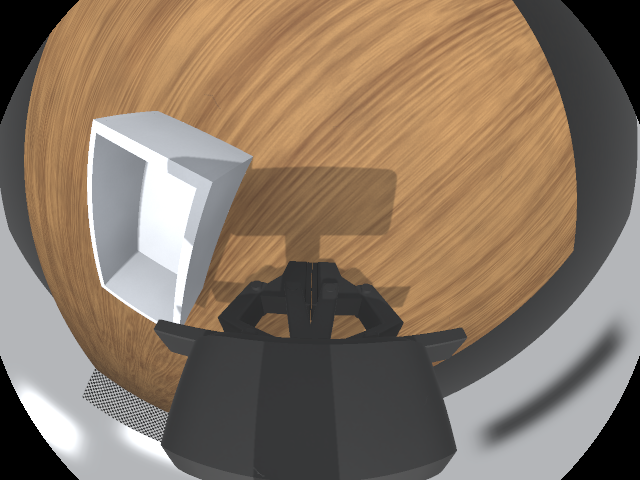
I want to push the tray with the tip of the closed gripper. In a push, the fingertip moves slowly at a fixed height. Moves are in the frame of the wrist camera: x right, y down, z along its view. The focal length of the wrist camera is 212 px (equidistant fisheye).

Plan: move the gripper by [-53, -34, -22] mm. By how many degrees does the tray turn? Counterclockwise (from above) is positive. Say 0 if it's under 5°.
29

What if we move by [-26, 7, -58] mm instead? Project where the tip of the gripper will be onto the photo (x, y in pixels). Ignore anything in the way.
[206, 325]

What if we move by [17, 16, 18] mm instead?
[341, 292]

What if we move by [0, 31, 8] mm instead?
[312, 321]

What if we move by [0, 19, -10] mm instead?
[311, 312]
